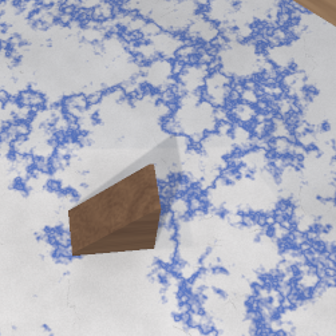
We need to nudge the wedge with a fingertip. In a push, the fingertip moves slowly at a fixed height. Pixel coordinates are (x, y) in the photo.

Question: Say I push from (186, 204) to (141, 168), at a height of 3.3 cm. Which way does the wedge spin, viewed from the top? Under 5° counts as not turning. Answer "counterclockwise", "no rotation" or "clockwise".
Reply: counterclockwise
